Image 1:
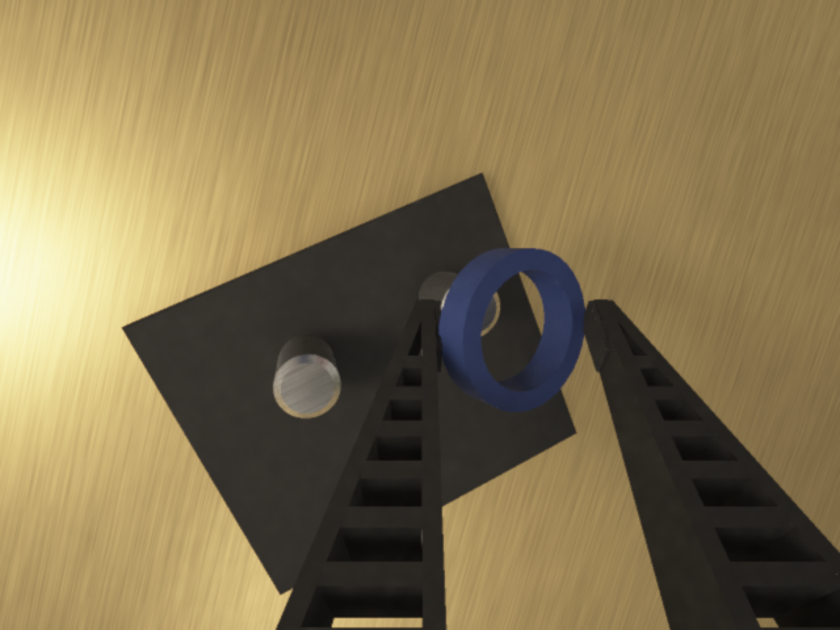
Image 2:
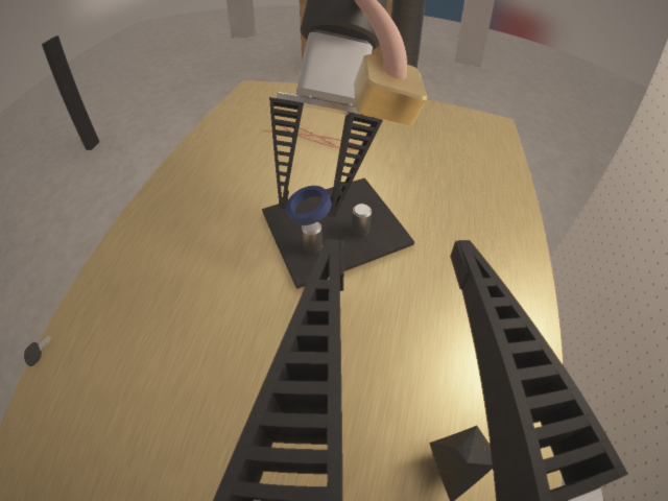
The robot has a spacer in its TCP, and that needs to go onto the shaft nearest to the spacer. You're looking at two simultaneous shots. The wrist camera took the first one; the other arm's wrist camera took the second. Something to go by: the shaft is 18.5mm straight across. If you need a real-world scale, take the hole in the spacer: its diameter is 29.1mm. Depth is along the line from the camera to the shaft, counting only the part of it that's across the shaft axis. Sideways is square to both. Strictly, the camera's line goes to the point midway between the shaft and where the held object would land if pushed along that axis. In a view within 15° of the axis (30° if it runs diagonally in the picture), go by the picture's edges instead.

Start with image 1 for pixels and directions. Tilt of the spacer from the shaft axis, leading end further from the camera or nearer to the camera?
nearer
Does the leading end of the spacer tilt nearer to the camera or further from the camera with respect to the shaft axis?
nearer
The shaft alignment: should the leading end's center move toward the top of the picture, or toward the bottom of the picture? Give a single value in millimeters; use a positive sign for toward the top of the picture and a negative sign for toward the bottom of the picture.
1
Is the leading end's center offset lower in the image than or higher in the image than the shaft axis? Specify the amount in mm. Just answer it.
lower, 1 mm
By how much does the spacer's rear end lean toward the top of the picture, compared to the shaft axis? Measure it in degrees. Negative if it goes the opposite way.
7
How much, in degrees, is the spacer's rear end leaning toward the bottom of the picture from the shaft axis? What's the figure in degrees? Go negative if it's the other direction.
-7
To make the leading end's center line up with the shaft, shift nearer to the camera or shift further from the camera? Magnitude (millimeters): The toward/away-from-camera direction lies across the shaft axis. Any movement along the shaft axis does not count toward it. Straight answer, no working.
nearer, 1 mm
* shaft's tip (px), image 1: (473, 309)
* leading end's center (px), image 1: (502, 325)
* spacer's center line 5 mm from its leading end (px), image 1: (516, 328)
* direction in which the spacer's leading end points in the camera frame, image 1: [-0.52, -0.13, 0.84]
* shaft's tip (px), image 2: (311, 225)
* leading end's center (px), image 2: (310, 208)
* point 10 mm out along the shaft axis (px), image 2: (310, 218)
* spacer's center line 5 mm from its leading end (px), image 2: (308, 204)
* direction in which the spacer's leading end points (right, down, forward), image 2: [0.30, 0.58, 0.76]
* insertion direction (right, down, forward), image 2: [0.00, 0.62, 0.79]
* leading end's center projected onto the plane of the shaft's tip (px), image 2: (311, 224)
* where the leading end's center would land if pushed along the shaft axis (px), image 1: (473, 313)
